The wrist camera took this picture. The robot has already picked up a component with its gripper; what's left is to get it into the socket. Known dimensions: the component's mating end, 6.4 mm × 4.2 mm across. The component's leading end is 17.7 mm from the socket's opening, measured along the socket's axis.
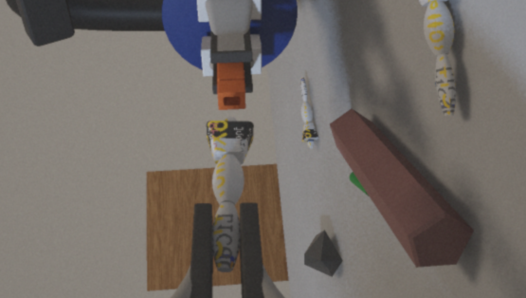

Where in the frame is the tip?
x=230, y=118

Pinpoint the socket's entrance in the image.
x=231, y=101

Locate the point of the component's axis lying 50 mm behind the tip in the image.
x=226, y=231

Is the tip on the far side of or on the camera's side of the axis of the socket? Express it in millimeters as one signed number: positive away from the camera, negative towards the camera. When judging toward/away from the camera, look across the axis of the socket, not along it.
-6.0

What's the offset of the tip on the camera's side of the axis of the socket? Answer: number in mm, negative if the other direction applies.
6.0

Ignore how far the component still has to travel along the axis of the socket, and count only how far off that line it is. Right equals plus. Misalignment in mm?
-0.8 mm

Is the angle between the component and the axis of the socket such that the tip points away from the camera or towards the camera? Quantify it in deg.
0 degrees

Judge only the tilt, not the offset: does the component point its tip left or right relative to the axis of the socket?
right
